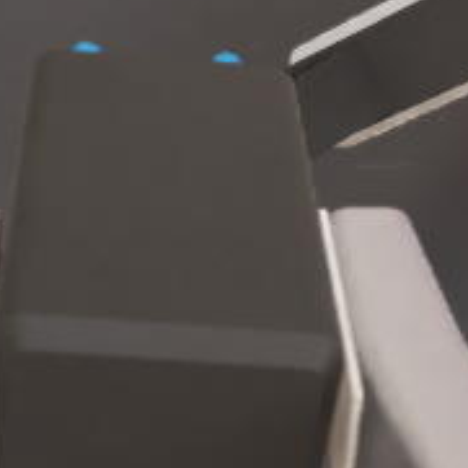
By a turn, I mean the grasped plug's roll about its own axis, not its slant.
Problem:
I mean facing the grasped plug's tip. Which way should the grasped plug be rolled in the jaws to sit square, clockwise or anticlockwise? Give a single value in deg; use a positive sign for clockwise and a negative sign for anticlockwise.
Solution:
5.2
